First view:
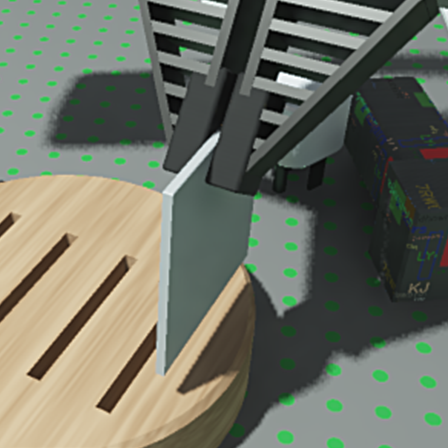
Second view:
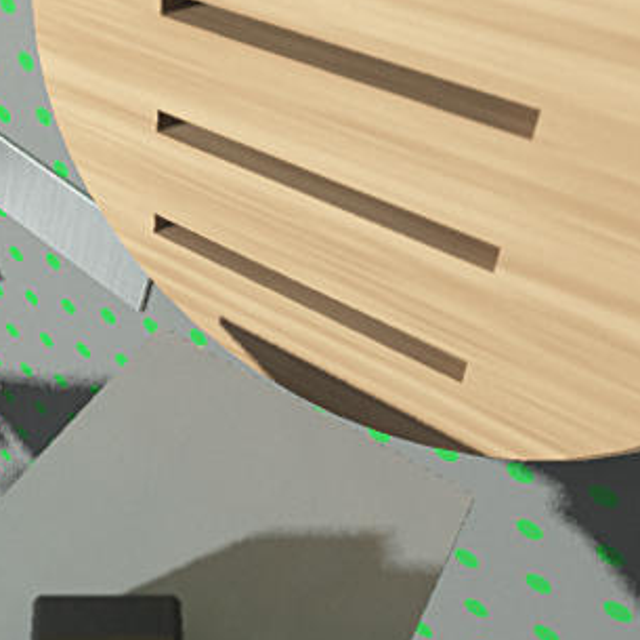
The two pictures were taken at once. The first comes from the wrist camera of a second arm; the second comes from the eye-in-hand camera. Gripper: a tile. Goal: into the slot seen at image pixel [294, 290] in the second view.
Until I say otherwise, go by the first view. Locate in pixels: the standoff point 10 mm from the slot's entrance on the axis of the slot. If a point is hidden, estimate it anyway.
(153, 313)
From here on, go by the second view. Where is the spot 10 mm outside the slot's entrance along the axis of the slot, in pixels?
(260, 330)
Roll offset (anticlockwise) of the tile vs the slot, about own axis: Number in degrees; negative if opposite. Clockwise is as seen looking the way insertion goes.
0
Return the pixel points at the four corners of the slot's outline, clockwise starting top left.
(154, 212), (468, 362), (461, 383), (153, 232)
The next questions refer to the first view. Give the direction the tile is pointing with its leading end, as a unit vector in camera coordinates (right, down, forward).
[0.02, 0.80, 0.61]
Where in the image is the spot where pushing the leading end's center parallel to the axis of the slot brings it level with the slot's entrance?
(202, 336)
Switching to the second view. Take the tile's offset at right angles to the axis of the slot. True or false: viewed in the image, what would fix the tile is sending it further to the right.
False
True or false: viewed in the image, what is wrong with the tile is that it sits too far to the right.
True
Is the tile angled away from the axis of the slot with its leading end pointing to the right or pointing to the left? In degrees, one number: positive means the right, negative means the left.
-1
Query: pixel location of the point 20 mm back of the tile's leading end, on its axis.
(232, 509)
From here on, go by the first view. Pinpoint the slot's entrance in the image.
(152, 340)
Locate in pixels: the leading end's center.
(204, 310)
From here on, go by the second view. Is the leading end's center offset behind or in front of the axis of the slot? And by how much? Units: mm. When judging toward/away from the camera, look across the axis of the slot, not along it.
behind, 7.6 mm
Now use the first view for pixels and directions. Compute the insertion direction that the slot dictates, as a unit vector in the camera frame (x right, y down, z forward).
[0.03, 0.79, 0.62]
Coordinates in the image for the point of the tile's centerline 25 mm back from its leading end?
(211, 234)
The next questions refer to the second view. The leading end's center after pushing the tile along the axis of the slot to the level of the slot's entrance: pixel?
(332, 364)
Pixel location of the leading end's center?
(302, 406)
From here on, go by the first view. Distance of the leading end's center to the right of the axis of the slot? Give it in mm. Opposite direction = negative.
12.9
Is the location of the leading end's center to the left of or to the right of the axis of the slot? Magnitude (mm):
right, 12.9 mm
